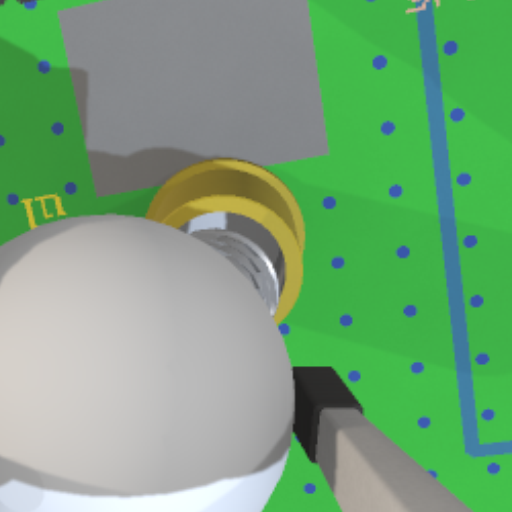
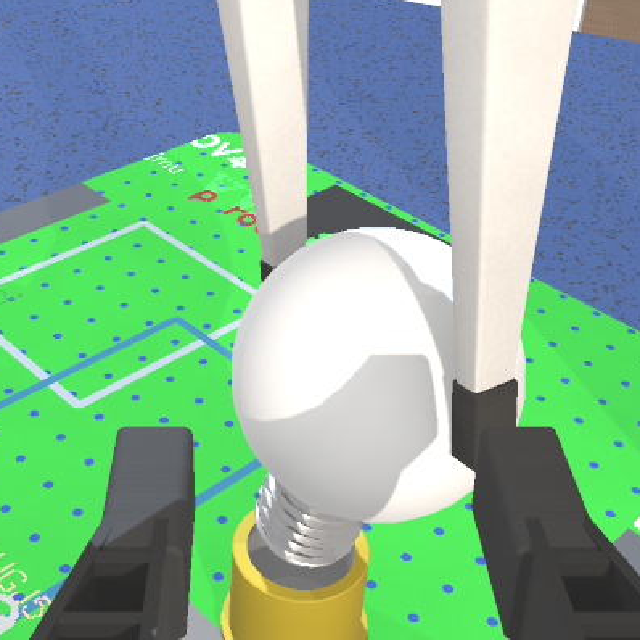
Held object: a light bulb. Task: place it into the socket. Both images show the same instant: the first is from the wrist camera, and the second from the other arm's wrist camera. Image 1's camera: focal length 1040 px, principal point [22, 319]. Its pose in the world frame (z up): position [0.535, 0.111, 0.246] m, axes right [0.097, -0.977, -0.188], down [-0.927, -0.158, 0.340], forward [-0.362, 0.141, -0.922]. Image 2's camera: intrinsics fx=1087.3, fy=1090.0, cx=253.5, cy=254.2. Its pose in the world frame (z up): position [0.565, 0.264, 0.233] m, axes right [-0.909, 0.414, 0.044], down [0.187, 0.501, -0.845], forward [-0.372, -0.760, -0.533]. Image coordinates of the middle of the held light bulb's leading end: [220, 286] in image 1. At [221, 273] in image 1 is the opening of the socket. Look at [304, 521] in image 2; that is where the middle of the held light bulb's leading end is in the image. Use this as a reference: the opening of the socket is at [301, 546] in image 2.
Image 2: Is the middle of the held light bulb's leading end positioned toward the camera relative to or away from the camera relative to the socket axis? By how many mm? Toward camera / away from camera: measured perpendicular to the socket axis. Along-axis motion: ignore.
away, 0.1 mm
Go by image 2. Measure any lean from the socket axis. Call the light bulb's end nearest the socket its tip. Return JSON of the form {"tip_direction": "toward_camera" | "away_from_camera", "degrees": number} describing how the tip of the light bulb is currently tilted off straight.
{"tip_direction": "away_from_camera", "degrees": 13}
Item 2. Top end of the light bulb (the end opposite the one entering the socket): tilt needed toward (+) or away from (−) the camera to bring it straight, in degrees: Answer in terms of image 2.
-13°
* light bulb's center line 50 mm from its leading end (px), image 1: [127, 377]
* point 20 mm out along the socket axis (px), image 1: [220, 303]
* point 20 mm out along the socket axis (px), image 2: [306, 487]
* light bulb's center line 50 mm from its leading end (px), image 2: [362, 401]
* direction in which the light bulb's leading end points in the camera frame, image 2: [-0.21, 0.67, 0.71]
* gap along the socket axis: 8.6 mm
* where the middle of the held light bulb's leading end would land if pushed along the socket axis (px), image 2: [302, 546]
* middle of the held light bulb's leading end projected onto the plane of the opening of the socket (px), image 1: [221, 274]
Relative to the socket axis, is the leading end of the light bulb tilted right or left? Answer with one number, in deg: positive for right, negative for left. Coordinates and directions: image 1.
+17
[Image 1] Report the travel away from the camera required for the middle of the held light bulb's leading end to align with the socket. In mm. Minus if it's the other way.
-0.3
